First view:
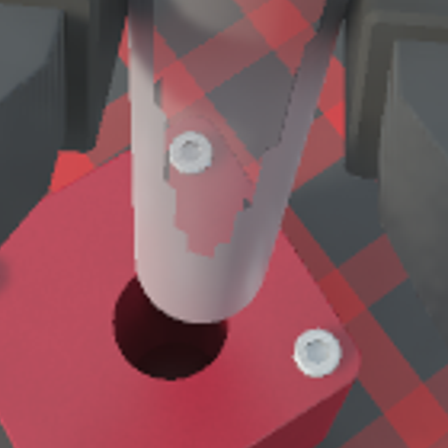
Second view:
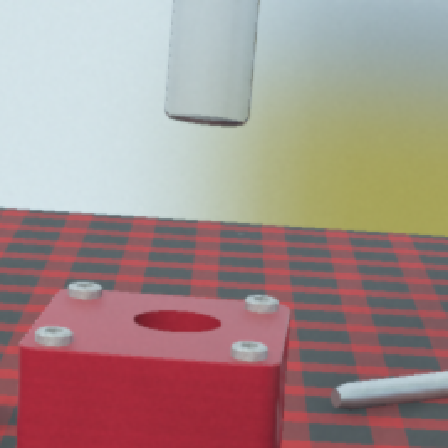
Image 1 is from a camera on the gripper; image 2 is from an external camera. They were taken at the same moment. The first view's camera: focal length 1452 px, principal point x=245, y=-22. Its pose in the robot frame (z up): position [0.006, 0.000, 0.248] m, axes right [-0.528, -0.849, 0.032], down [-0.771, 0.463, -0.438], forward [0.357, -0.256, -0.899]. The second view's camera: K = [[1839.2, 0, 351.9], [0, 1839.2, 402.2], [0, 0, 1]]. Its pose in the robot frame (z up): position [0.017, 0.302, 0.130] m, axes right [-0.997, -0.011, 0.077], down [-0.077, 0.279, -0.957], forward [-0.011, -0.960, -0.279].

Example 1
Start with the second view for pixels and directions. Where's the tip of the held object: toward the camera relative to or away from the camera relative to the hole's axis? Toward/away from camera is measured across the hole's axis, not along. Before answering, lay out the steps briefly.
The second view: lower end at x=206, y=120, hole at x=177, y=321
The first view: lower end at x=201, y=258, hole at x=171, y=320
Let g be the gap along the axis, d the offset away from the second view's camera, and s the offset to the right in the second view
s ≈ 3.2 mm
In the second view it looks 35.6 mm out along the axis: 0.97 g + 0.24 d = 35.6
In the first view it looks 3.9 mm across the axis (right is positive): 0.85 d + 0.53 s = 3.9
Solving: g = 36.1 mm, d = 2.6 mm
Final answer: away
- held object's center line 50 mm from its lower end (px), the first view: x=221, y=107
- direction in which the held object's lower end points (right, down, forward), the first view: [-0.06, 0.43, 0.90]
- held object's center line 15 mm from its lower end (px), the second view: x=213, y=34
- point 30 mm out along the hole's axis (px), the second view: x=186, y=155
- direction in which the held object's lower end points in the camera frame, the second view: [-0.10, 0.96, 0.26]
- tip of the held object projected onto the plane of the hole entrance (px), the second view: x=195, y=318
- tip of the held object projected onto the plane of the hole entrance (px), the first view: x=200, y=328
